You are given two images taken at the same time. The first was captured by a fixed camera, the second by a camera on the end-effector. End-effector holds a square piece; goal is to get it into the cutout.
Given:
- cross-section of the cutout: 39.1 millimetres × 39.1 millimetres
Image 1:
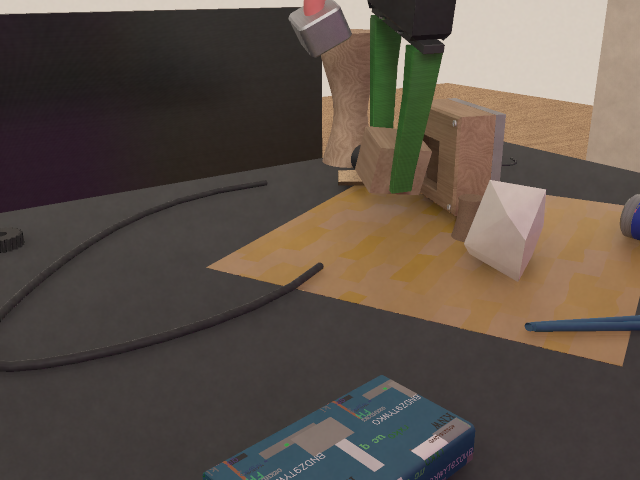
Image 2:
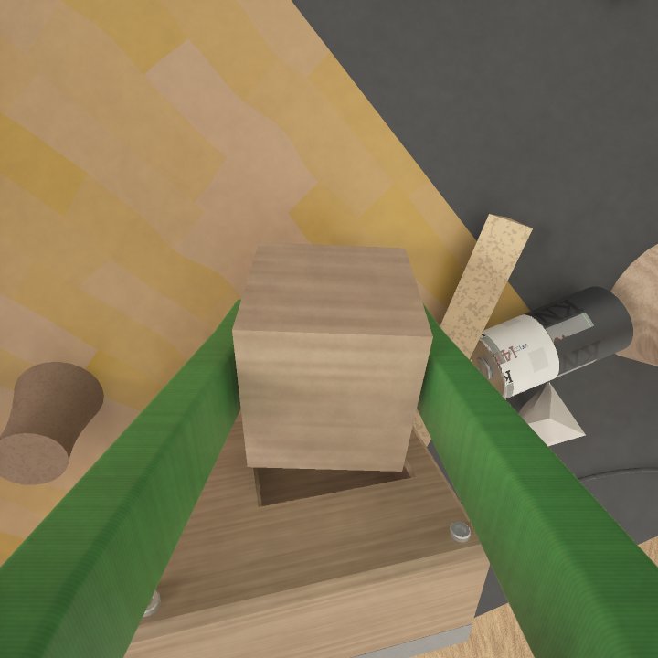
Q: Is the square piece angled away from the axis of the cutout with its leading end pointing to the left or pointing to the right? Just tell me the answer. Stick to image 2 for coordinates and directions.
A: Left
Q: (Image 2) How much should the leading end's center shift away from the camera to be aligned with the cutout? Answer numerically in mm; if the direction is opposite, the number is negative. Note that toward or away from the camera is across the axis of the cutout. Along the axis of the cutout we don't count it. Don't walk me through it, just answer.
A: -1
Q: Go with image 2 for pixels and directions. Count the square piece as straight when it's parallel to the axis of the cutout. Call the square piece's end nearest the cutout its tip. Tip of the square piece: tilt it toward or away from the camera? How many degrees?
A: Toward, 8°
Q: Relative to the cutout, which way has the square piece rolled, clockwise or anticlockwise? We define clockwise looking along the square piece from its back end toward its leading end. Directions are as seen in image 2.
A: Clockwise
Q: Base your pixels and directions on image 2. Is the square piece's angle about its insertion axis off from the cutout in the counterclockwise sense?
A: No.
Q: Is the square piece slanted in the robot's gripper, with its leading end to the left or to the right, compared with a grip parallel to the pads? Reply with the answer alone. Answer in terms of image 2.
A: Left
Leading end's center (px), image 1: (416, 162)
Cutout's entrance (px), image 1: (426, 161)
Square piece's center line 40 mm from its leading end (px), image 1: (370, 159)
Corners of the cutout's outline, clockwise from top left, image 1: (417, 132), (438, 142), (436, 191), (415, 178)
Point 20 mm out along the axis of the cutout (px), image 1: (403, 162)
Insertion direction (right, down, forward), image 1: [0.96, -0.11, 0.27]
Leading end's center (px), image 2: (325, 411)
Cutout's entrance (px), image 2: (321, 436)
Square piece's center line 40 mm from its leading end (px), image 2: (332, 291)
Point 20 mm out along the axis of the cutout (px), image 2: (321, 379)
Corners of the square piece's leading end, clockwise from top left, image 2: (266, 364), (386, 368), (402, 471), (247, 467)
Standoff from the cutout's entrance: 8 mm
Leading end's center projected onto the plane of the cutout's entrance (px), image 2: (325, 433)
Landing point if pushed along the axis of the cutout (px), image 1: (425, 161)
